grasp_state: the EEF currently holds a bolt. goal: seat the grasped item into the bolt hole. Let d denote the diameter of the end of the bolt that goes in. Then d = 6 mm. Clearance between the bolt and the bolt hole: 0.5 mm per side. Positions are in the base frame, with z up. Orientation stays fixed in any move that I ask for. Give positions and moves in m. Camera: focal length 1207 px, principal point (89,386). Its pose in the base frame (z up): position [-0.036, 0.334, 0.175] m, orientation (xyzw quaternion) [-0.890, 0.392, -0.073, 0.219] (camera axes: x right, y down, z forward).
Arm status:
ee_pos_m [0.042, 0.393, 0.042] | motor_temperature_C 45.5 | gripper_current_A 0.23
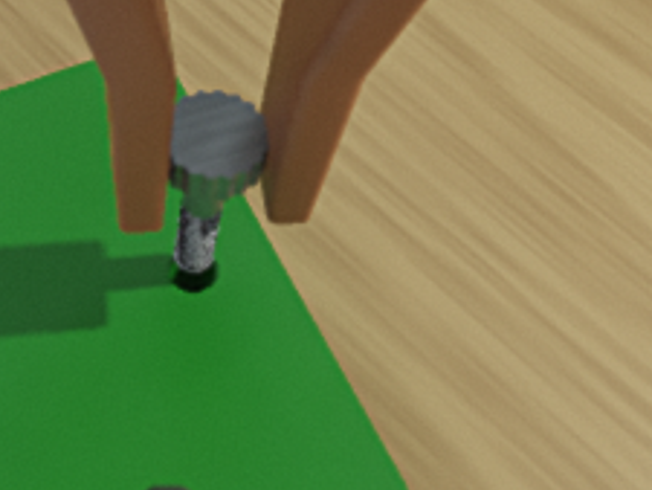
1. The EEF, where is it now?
[0.042, 0.393, 0.042]
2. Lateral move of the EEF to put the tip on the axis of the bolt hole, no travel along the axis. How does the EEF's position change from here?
[0.000, -0.001, 0.000]
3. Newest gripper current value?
0.23 A
